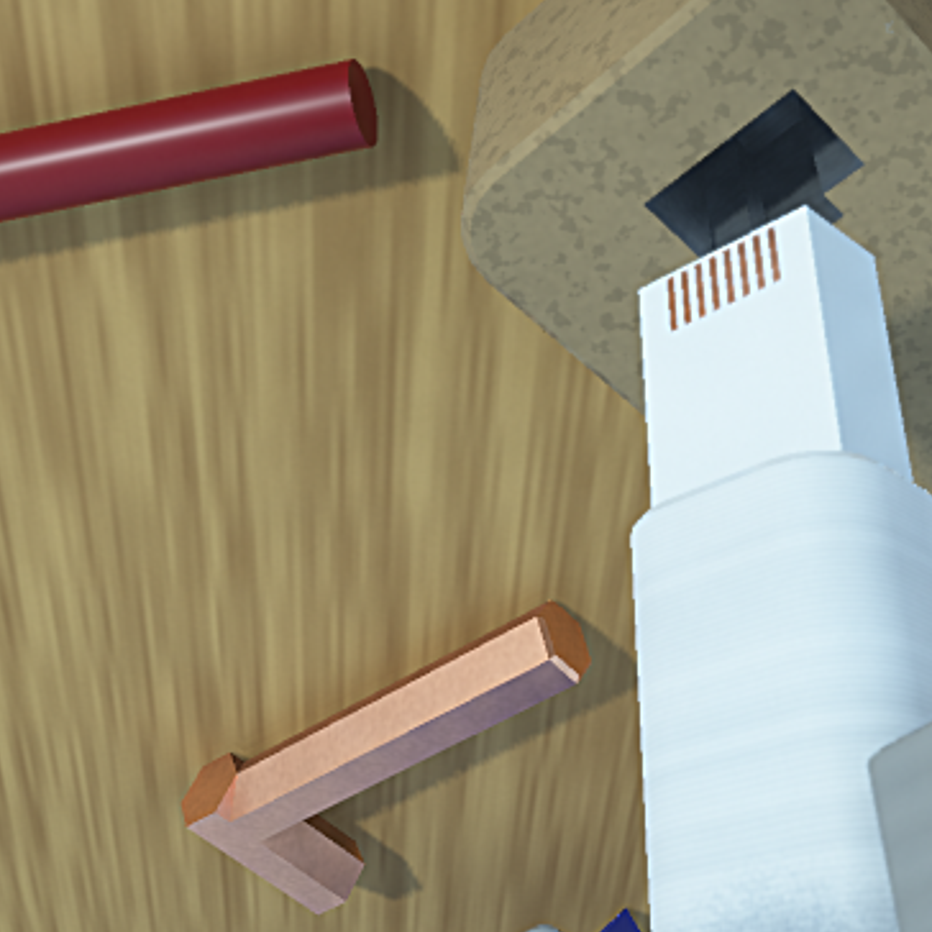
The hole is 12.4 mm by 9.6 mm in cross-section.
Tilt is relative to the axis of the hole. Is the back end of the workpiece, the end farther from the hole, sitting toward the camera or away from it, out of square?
Away from it
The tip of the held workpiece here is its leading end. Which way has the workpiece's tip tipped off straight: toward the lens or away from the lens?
Toward the lens, by 22°.
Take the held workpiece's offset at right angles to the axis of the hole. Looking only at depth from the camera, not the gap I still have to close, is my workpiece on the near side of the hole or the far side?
It's on the near side.
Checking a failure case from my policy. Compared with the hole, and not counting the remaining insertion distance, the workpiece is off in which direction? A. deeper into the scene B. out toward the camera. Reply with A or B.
B
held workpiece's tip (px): (754, 269)
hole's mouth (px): (752, 184)
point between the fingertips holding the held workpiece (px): (780, 899)
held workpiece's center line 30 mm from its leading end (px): (818, 822)
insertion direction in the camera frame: [0.02, -0.56, 0.83]
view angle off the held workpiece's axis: 56°
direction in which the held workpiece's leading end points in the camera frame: [-0.02, -0.83, 0.56]
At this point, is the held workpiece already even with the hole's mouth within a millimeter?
no
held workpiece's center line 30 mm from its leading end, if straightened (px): (828, 698)
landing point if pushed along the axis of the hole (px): (735, 164)
